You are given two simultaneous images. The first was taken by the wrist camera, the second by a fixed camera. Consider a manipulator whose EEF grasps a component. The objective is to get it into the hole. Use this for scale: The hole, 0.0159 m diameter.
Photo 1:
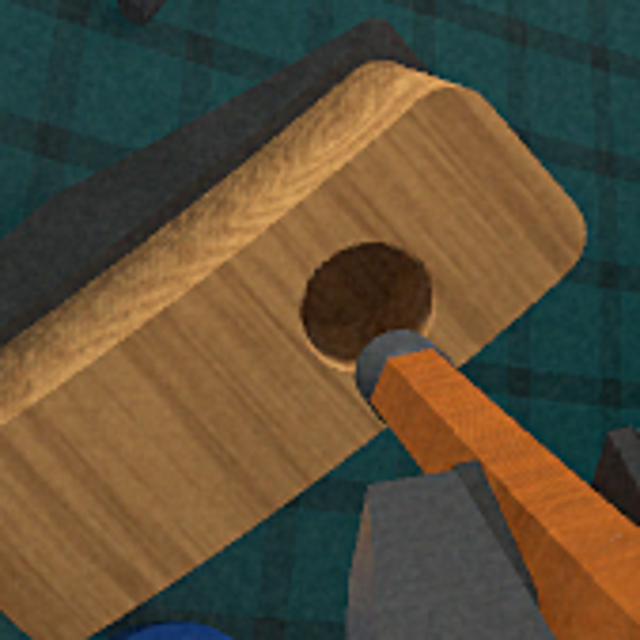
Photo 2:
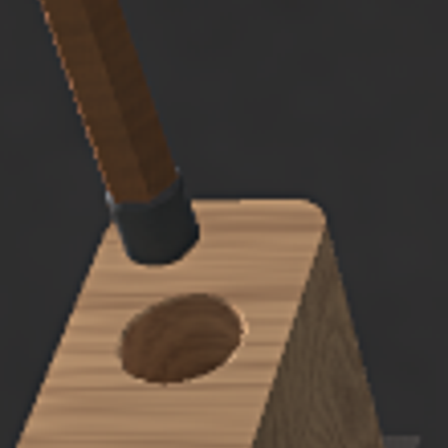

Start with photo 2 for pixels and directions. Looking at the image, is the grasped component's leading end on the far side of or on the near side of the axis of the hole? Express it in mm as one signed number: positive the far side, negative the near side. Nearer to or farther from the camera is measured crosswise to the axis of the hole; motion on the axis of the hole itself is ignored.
-2.6

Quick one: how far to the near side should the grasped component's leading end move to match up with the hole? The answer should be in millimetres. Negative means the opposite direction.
-2.6

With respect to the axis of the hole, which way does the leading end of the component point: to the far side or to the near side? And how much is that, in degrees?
3° to the near side

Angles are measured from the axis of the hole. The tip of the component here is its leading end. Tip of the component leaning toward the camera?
Yes
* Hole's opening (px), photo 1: (368, 308)
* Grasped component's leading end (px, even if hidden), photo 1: (395, 368)
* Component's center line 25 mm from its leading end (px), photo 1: (448, 426)
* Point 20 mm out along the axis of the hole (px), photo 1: (401, 352)
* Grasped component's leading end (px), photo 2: (165, 247)
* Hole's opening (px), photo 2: (180, 338)
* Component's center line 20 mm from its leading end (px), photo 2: (118, 114)
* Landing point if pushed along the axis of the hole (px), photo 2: (195, 347)
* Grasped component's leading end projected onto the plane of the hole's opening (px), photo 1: (369, 331)

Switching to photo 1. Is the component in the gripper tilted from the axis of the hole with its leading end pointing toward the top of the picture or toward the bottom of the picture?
Down
